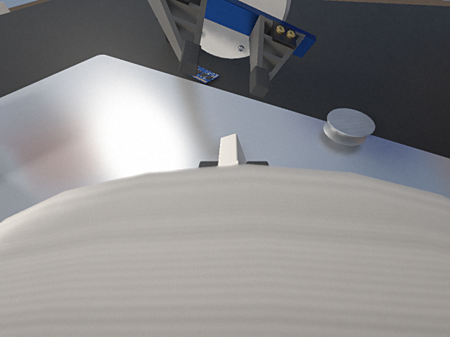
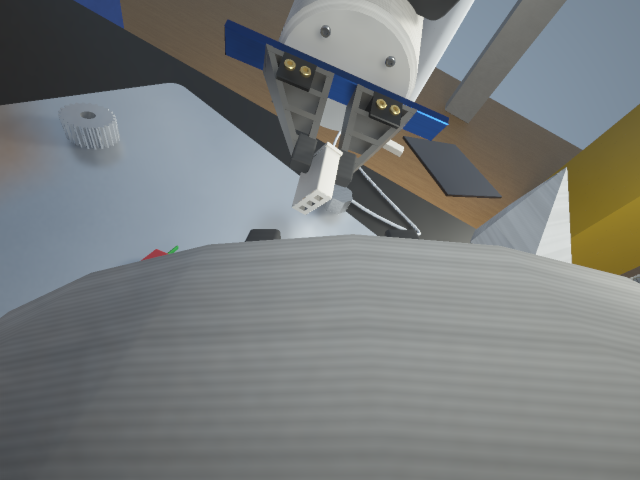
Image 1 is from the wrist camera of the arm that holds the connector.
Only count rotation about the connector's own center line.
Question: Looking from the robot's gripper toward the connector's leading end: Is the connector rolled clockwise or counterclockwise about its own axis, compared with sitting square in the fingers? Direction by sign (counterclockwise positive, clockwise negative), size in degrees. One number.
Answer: 19

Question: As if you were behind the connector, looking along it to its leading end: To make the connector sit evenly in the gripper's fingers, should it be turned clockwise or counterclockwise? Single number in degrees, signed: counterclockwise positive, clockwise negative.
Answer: -19

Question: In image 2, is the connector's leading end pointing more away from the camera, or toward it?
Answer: toward

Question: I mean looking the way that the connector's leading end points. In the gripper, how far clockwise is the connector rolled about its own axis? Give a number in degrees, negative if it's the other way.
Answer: -19
